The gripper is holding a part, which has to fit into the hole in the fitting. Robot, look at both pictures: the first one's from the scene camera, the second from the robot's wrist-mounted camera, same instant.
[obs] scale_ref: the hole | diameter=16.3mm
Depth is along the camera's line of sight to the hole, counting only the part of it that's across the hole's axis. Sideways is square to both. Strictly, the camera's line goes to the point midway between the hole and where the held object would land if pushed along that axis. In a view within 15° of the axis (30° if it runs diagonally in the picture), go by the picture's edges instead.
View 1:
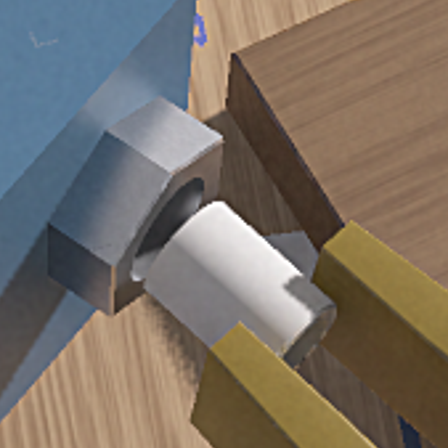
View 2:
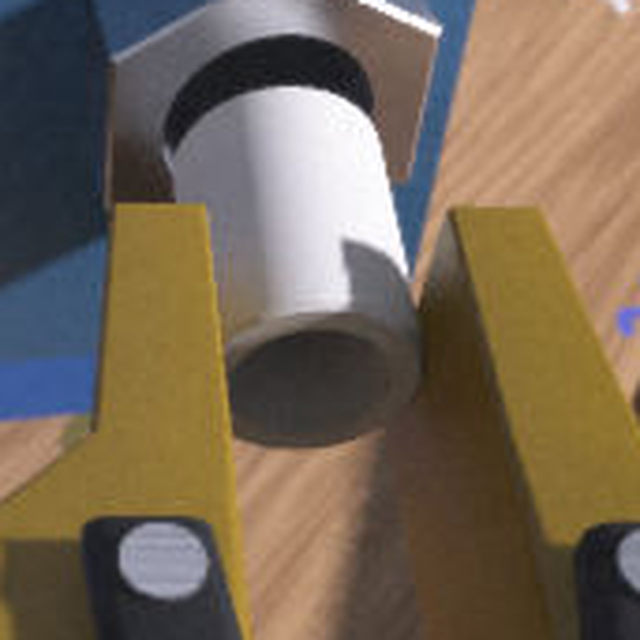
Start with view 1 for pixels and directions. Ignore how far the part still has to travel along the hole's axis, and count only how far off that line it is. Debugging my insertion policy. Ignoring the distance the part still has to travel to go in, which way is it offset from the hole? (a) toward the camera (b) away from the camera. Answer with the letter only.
b
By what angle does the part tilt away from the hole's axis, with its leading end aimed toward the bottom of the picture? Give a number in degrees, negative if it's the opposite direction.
-8
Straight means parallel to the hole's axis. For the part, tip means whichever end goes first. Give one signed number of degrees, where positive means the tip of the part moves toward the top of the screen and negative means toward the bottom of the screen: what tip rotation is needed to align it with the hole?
-8
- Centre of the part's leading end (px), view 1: (184, 246)
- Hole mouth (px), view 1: (168, 229)
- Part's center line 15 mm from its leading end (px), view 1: (264, 319)
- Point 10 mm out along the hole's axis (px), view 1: (227, 269)
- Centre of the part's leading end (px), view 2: (275, 166)
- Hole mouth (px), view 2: (267, 125)
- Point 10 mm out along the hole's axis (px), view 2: (300, 210)
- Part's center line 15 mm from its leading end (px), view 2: (298, 313)
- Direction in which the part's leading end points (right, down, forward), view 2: [0.02, -0.76, 0.65]
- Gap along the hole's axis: 3 mm
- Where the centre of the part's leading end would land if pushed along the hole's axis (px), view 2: (267, 144)
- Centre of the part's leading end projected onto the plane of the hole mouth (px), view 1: (168, 235)
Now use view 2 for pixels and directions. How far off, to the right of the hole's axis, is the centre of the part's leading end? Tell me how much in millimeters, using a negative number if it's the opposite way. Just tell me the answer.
-1
